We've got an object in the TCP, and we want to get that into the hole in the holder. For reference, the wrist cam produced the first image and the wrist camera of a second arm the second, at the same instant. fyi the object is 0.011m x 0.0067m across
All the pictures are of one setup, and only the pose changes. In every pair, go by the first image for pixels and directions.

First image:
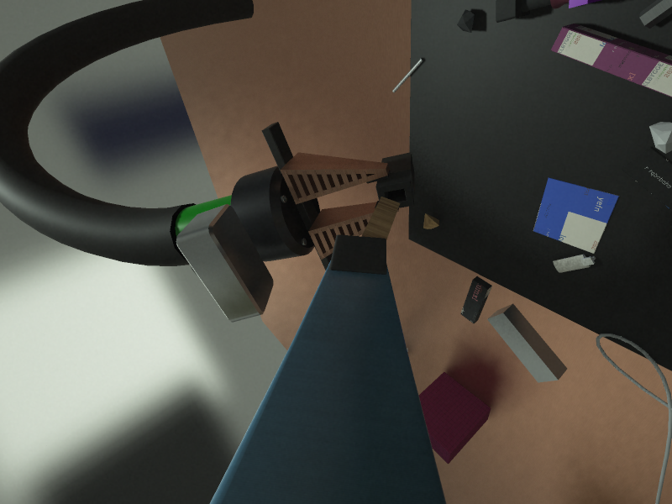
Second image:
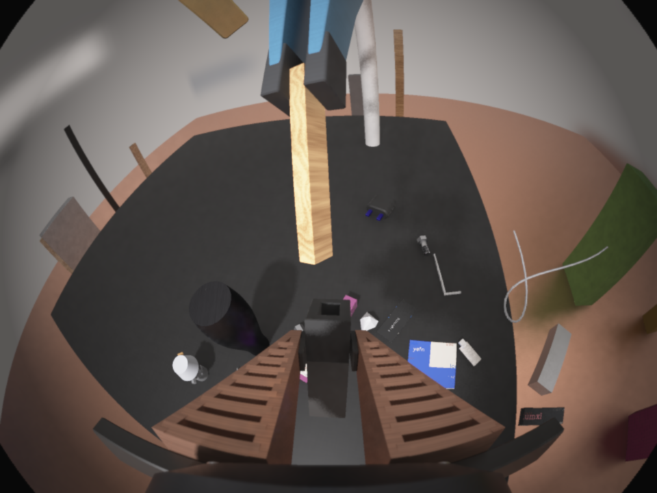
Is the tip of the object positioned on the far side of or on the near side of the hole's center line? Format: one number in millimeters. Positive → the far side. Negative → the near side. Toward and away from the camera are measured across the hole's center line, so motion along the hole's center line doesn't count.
-4.0

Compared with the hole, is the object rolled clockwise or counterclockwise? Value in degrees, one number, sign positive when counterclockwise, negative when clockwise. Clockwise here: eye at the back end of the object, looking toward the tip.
-30

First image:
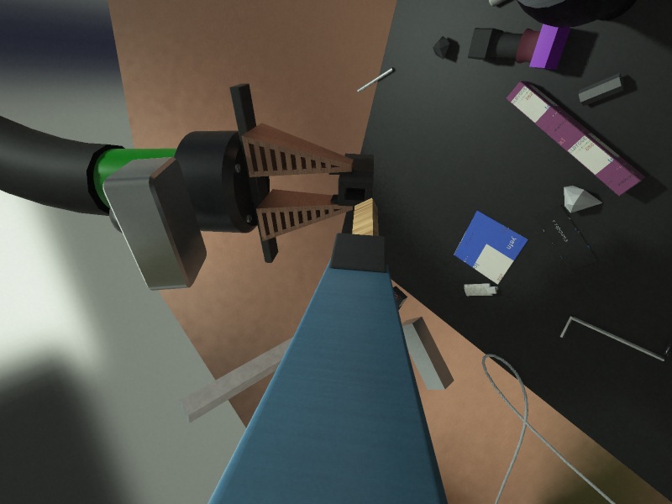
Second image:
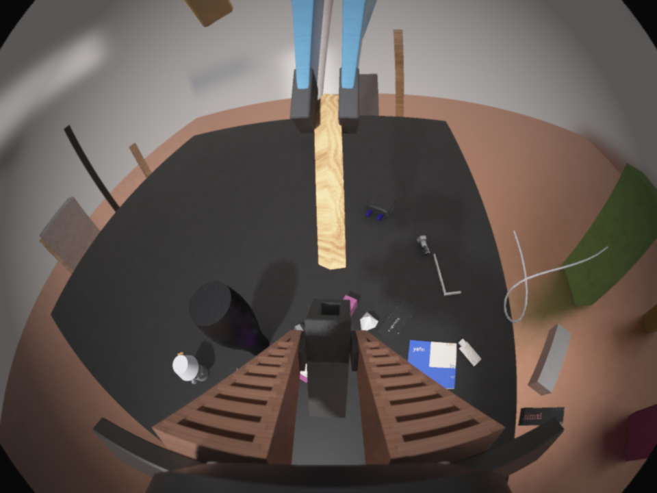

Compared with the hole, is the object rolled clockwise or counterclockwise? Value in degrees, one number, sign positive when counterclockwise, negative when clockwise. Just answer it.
30

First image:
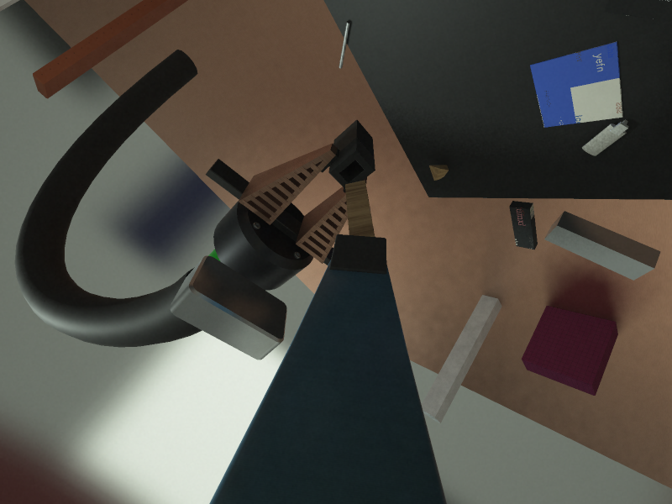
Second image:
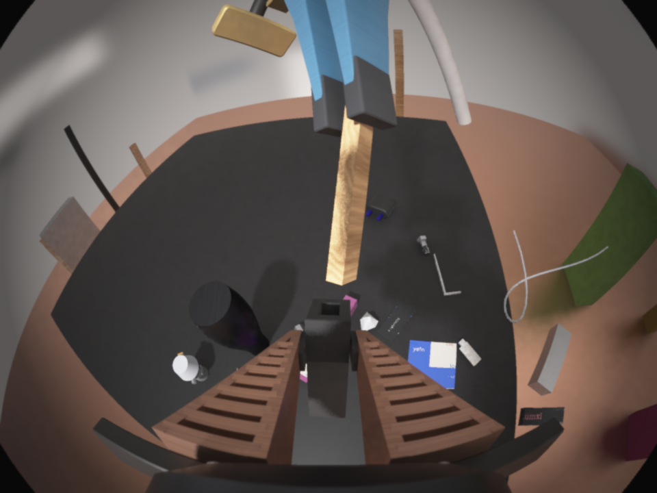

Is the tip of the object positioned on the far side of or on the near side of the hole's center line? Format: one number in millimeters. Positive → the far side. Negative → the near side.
3.6

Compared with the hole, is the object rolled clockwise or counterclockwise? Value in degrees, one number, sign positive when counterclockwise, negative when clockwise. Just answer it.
-29

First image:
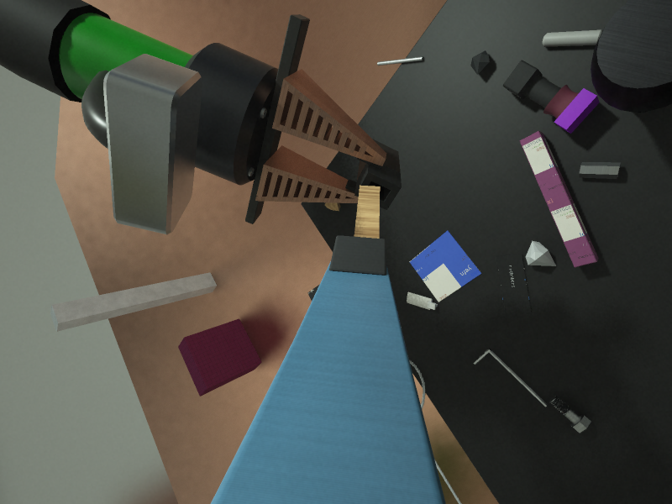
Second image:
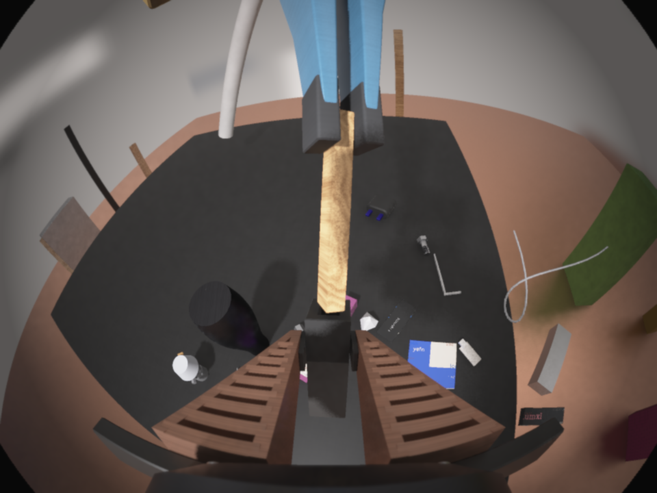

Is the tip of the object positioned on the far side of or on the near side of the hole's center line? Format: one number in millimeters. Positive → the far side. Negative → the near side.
-1.6

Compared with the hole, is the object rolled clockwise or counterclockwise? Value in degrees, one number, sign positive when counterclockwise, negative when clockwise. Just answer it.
23

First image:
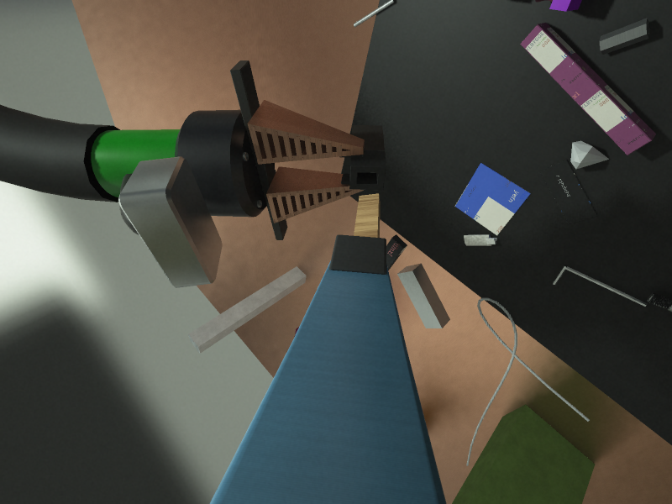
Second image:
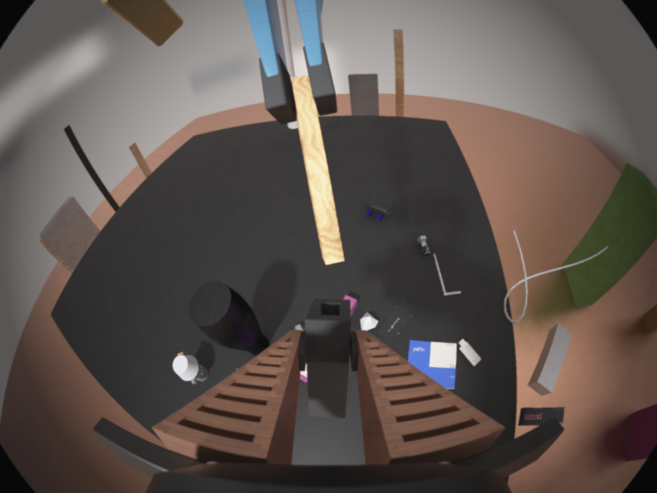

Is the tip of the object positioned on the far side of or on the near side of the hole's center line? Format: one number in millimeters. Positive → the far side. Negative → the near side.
1.1

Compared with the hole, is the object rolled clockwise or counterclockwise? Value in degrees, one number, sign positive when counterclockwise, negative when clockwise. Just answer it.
11

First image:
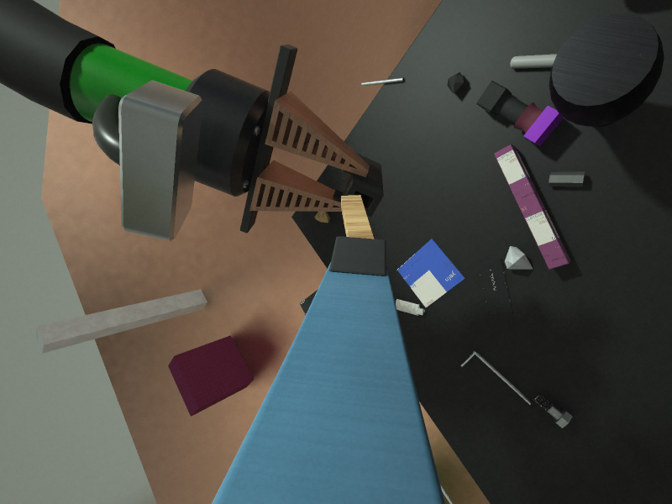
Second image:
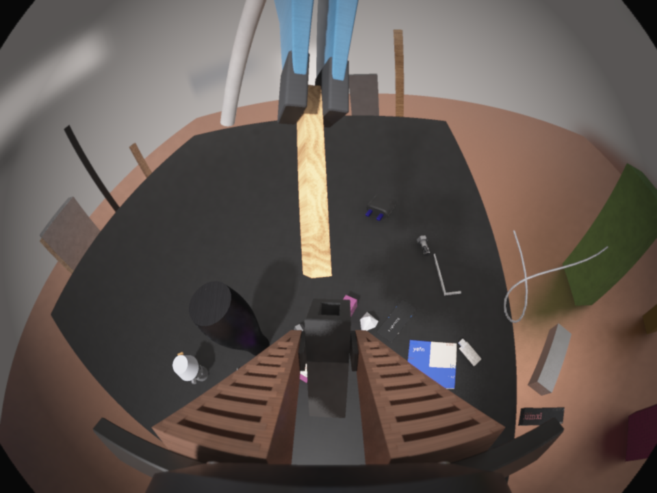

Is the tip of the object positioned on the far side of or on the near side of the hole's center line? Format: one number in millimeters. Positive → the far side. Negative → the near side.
-7.1

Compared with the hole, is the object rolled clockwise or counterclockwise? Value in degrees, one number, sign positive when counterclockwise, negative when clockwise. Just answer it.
24
